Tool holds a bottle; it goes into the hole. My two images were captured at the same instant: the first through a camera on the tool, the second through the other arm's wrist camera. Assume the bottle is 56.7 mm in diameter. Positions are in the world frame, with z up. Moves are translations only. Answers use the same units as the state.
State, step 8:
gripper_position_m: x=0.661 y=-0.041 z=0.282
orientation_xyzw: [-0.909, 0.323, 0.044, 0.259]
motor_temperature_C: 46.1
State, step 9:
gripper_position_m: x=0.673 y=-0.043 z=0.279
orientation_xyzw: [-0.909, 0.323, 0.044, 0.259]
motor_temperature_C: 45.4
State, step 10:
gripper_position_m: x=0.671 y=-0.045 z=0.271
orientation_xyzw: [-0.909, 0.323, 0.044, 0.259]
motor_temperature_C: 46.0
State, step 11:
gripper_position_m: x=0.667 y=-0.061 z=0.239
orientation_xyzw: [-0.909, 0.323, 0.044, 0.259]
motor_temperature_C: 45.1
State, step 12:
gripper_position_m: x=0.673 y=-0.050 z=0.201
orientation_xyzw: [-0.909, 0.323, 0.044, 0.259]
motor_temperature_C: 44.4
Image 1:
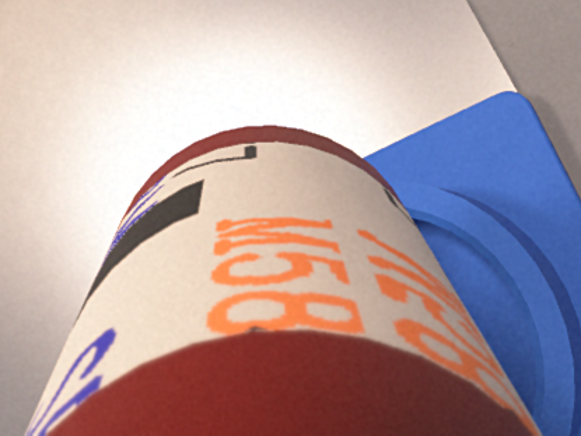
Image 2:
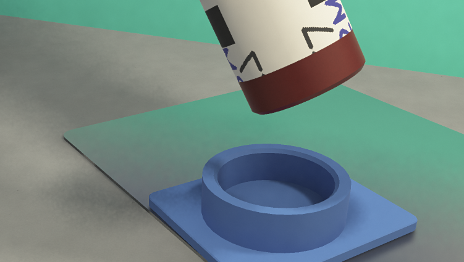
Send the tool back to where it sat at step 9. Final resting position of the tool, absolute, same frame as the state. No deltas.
x=0.673 y=-0.043 z=0.279
